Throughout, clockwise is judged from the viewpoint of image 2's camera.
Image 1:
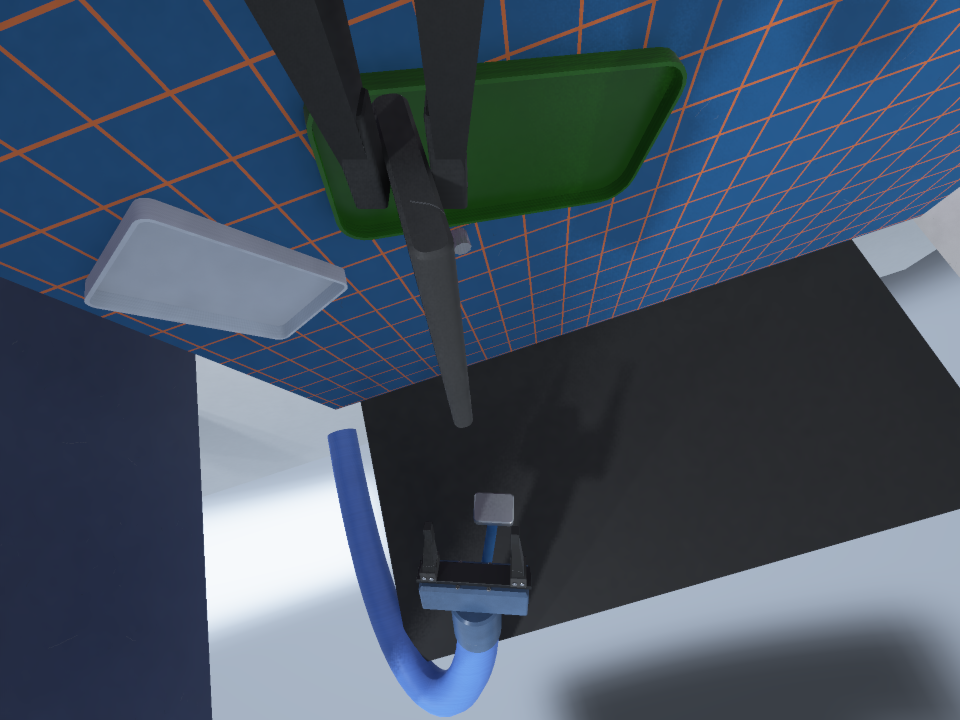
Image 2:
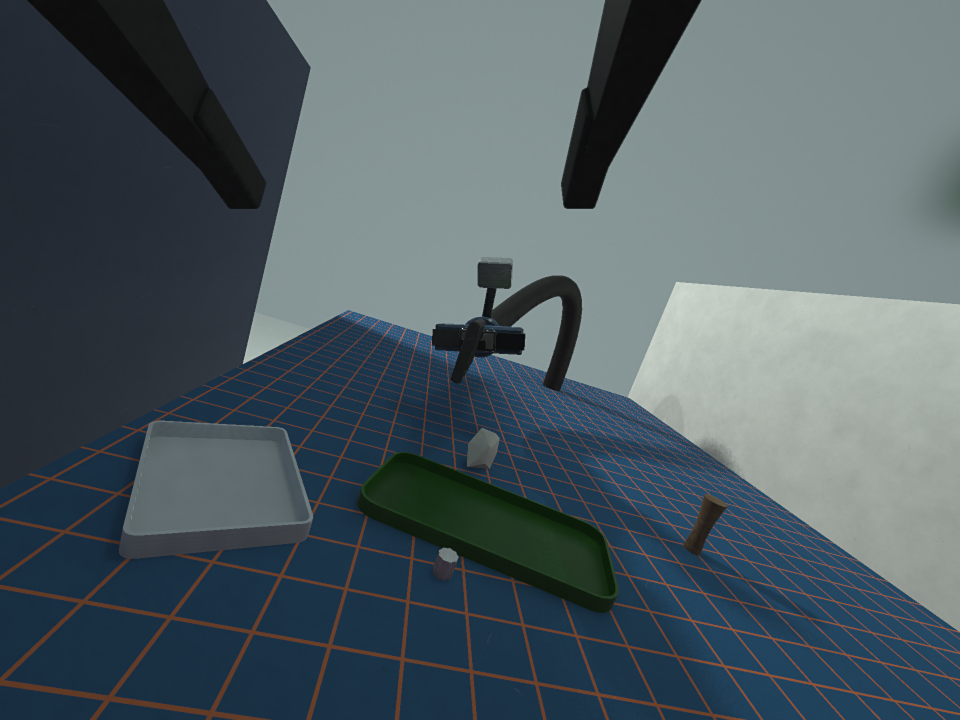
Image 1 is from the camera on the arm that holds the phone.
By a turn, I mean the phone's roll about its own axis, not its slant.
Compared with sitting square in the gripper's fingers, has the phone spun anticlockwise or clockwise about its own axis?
Clockwise
